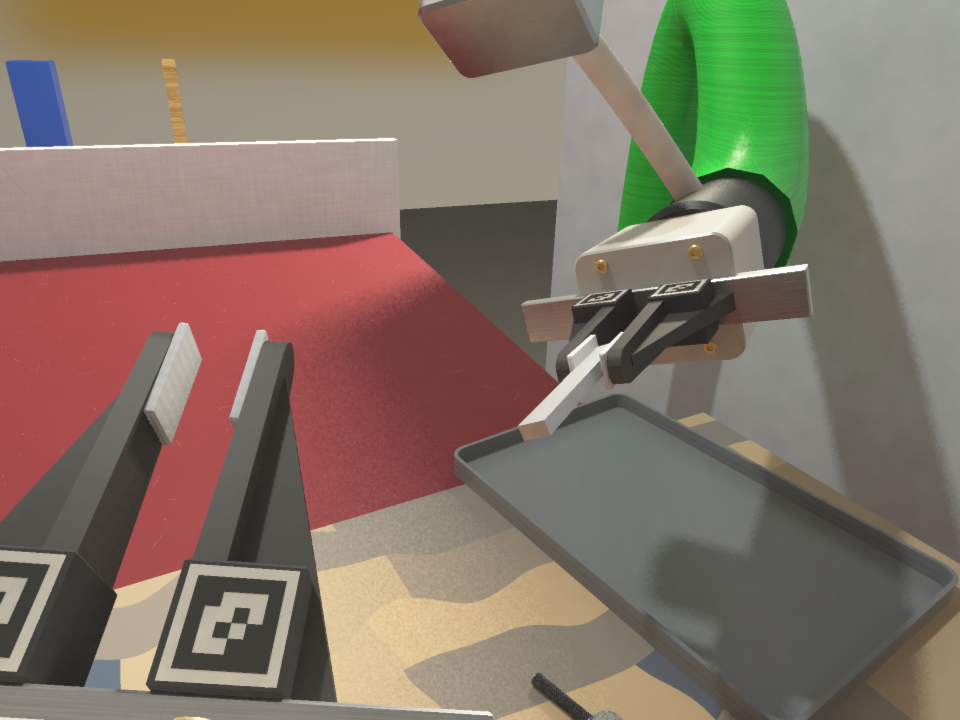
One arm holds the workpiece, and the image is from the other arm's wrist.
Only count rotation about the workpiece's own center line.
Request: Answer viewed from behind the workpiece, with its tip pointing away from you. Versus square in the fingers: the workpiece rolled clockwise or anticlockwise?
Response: clockwise
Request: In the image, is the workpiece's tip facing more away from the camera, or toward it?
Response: toward
